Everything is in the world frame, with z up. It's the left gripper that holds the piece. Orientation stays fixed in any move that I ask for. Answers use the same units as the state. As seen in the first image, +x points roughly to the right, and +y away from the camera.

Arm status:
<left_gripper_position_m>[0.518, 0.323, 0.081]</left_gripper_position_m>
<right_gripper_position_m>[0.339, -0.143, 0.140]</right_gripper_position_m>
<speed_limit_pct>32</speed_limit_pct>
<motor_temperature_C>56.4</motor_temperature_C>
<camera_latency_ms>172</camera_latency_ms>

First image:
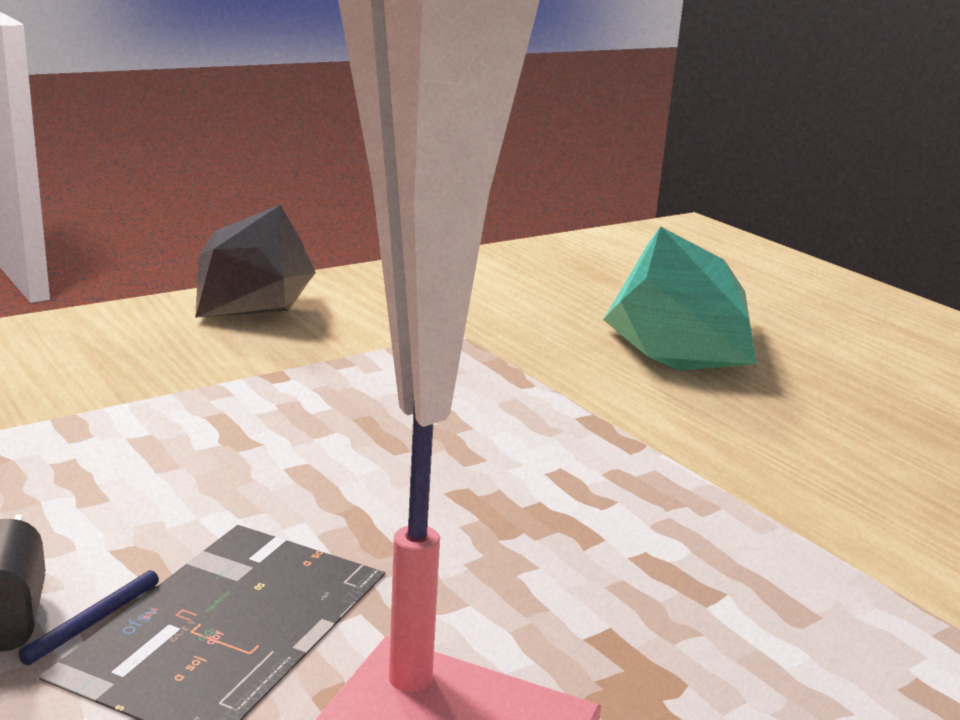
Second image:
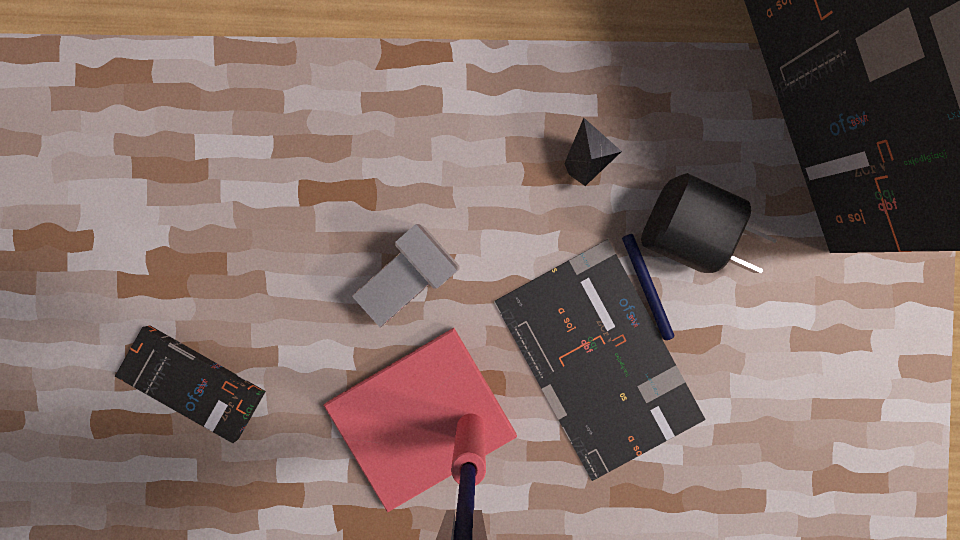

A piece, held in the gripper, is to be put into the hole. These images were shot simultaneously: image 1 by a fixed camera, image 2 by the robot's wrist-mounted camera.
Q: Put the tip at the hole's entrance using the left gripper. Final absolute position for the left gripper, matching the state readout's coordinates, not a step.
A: [0.518, 0.323, 0.081]
